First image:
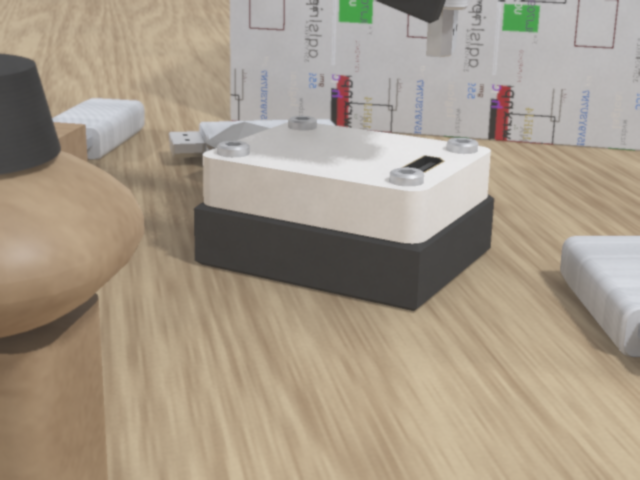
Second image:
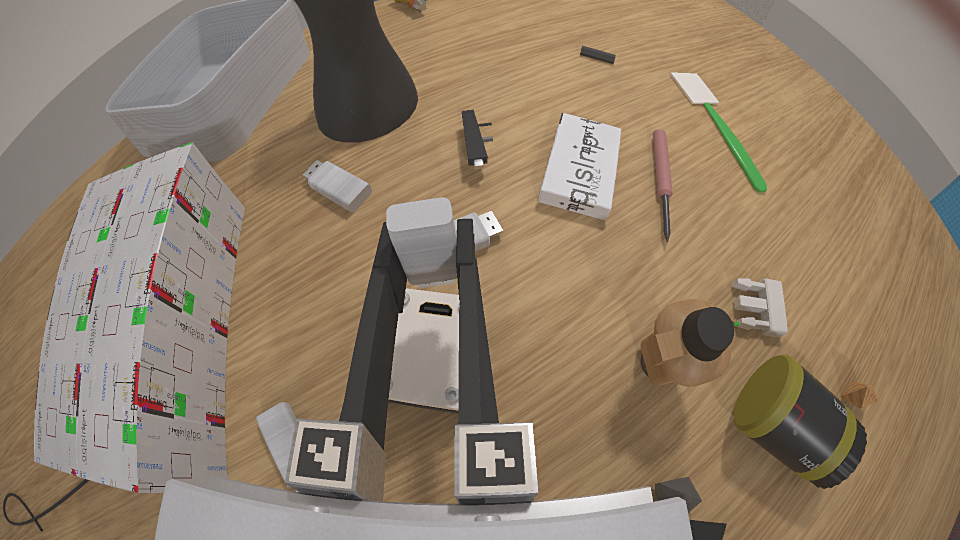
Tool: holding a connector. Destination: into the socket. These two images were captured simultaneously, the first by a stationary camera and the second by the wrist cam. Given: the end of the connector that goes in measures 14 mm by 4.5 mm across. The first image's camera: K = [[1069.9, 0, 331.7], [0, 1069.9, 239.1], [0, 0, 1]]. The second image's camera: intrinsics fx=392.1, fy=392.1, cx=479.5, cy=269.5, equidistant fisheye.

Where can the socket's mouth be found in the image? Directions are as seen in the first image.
[422, 165]

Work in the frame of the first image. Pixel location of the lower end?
[441, 51]

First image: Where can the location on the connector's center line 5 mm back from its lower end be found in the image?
[443, 25]

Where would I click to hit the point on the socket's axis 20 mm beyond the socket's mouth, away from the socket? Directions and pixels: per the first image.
[427, 65]

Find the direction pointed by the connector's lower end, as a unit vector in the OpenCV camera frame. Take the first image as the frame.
[-0.02, 0.95, 0.33]

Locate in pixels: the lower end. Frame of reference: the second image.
[436, 280]

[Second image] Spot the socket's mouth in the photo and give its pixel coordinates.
[436, 308]

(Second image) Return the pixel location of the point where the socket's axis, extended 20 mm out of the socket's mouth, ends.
[430, 291]

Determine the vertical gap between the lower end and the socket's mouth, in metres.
0.0234 m

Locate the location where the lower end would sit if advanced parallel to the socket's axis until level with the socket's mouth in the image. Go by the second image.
[442, 301]

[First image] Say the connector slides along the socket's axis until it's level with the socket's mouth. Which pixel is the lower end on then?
[435, 170]

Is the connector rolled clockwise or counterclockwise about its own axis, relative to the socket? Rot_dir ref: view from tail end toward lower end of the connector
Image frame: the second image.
Counterclockwise

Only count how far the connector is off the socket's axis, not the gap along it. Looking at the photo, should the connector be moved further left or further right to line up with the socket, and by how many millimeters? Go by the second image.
Further left, 3.5 mm

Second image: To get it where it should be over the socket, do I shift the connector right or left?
left

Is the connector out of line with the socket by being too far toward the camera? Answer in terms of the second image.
No

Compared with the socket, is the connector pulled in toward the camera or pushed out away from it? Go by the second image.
Pushed out
